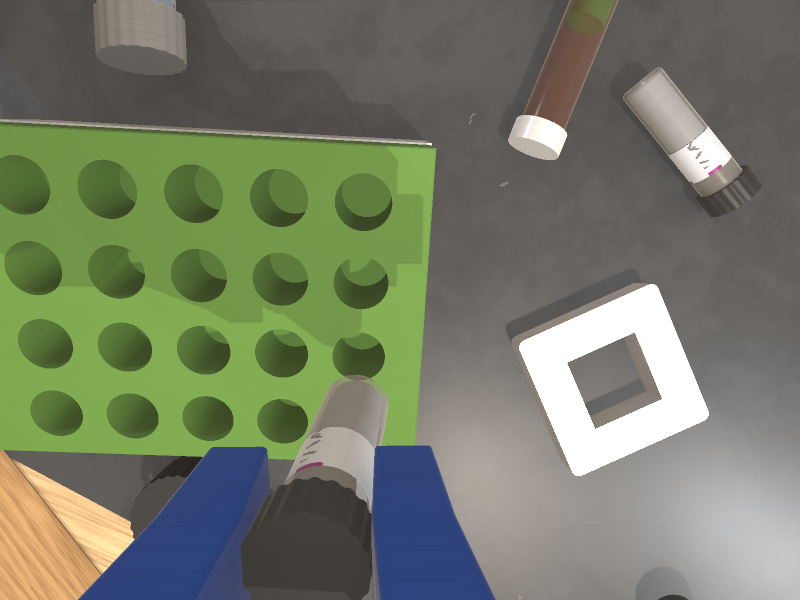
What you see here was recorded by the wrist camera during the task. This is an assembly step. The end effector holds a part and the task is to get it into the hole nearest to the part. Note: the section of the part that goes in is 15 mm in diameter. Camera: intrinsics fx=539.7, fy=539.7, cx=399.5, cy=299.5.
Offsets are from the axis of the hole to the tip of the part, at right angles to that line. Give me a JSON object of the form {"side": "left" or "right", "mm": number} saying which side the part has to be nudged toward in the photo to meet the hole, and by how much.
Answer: {"side": "left", "mm": 1.0}
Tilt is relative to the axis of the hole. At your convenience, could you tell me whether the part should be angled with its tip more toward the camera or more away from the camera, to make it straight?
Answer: Toward
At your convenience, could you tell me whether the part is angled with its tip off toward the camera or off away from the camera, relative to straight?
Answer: Away
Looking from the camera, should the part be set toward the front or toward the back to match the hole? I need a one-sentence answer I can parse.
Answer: It should be set toward the back.
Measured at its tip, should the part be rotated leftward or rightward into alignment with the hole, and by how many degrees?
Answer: Leftward, 5°
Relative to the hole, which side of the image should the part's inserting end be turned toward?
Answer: Left
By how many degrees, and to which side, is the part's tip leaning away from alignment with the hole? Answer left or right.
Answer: 5 degrees, right
